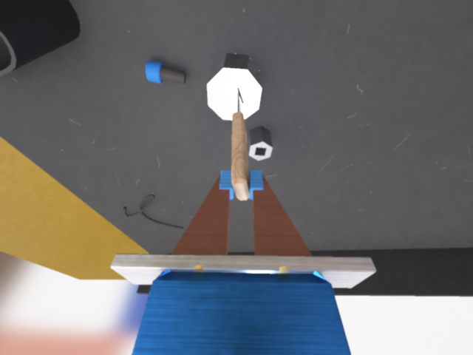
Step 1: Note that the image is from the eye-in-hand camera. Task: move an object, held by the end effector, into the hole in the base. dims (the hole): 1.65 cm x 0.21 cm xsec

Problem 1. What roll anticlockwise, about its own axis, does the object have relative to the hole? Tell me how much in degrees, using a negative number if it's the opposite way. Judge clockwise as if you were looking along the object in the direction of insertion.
-9
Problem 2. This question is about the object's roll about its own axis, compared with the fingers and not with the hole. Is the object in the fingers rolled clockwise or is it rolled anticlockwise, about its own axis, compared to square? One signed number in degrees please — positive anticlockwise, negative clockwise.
9
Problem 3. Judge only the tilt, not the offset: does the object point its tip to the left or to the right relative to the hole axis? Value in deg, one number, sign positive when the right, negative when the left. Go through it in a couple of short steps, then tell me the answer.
Tip at [239, 96]
50 mm back along its center line: [239, 133]
If it were straight, that would be at [237, 128]
The difference has a component of 2.7 px to the right
At about 1.33 px/mm, that's 2.7 / 1.33 = 2.0 mm
Its rear end leans asin(2.0 / 50) = 2° that way, so its tip points to the left
=> -2
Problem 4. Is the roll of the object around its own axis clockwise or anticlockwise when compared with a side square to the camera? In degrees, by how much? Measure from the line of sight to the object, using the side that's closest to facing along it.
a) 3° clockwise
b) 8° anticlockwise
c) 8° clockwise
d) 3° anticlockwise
b
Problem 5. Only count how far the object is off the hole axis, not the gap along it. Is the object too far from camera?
No
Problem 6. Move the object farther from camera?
Yes
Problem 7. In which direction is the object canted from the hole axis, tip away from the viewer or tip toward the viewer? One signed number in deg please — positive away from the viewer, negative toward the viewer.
-6
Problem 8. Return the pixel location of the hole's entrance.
[240, 95]
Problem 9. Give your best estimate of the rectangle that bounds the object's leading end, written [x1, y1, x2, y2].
[237, 88, 240, 103]
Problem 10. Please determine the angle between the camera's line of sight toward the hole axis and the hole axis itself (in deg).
26°
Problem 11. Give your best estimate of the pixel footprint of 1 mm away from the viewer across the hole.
1.0
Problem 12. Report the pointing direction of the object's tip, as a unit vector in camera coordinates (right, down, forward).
[-0.01, -0.81, 0.58]
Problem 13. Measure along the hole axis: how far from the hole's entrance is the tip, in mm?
7.3 mm
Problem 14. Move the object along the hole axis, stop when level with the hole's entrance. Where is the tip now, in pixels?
[239, 92]
